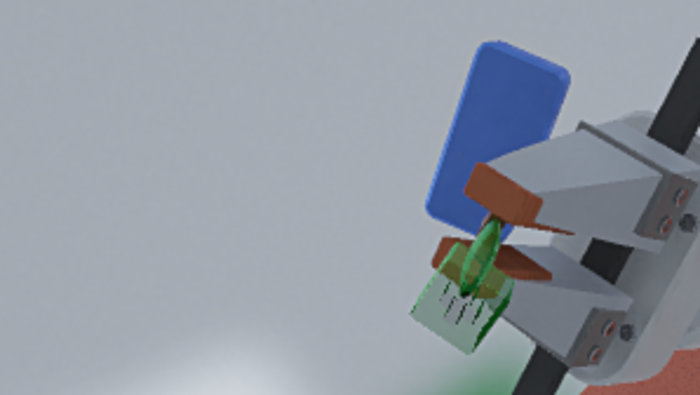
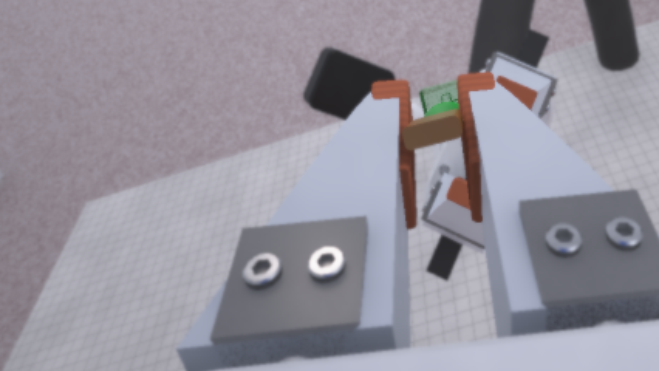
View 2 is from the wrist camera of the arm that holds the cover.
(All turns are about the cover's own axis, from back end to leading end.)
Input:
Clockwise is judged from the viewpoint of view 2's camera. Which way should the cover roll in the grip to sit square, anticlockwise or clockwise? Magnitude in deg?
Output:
clockwise, 9.5°
